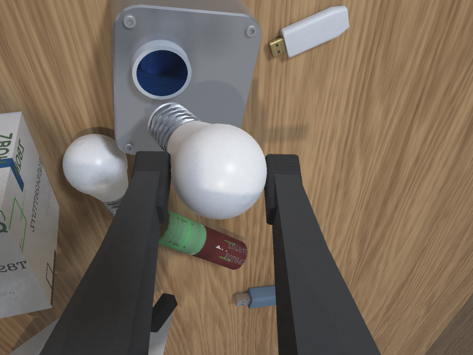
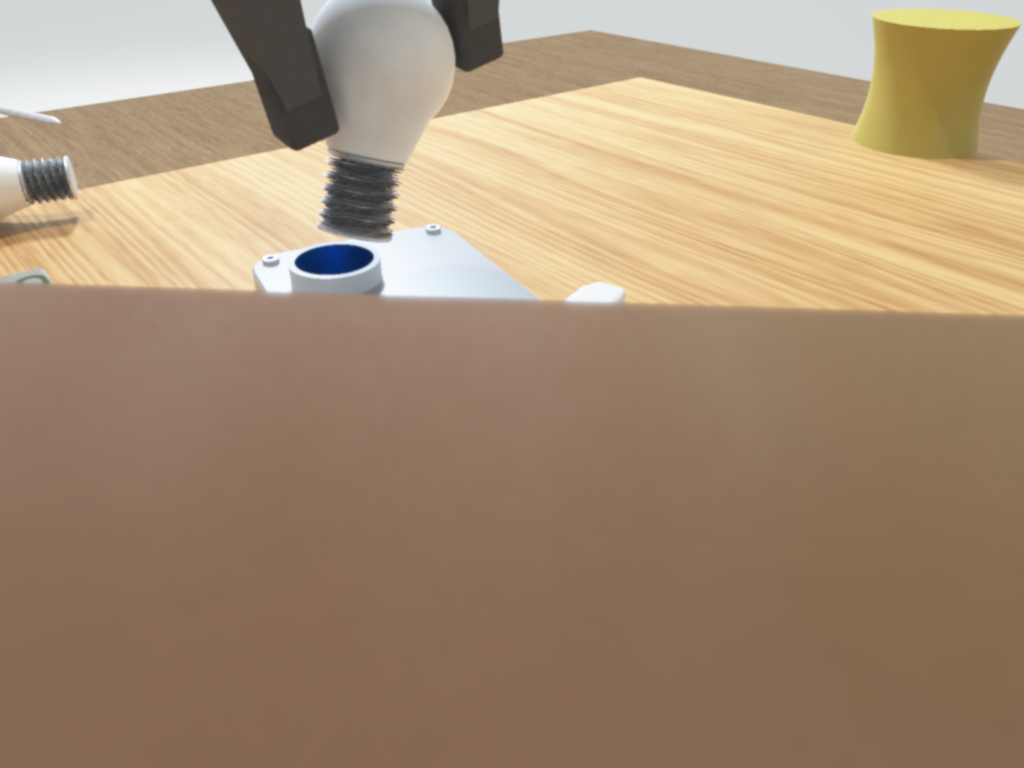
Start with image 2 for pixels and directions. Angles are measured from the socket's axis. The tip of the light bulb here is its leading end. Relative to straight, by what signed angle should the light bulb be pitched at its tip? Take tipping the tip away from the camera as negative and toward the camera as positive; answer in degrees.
-13°
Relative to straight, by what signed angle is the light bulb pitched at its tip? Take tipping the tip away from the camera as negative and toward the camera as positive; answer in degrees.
+13°
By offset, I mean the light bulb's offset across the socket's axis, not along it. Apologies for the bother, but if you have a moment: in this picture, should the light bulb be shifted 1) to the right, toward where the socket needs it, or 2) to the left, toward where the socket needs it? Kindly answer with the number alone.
2
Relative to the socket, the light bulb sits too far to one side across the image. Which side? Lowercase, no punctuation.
right
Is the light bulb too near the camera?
Yes
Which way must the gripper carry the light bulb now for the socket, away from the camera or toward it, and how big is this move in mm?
Away from the camera, 12.8 mm.
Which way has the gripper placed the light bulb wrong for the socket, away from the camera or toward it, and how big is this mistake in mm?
Toward the camera, 12.8 mm.
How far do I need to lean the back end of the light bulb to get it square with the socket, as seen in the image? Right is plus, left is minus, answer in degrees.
-15°
